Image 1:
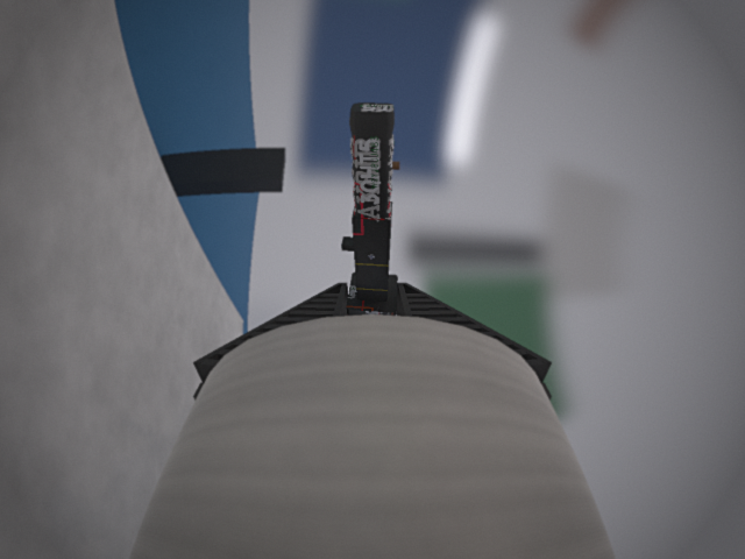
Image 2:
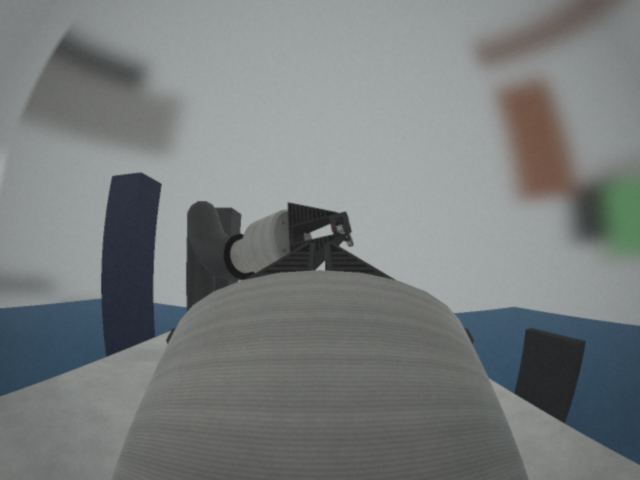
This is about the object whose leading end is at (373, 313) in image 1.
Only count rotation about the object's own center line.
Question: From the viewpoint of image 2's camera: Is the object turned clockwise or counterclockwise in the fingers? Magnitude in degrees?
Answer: 4.7° counterclockwise

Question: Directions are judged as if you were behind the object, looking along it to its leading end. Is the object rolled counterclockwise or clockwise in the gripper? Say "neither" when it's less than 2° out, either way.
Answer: clockwise

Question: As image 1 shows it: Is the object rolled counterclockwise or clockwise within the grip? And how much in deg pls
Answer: 4.7° clockwise

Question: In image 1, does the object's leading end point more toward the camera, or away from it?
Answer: away
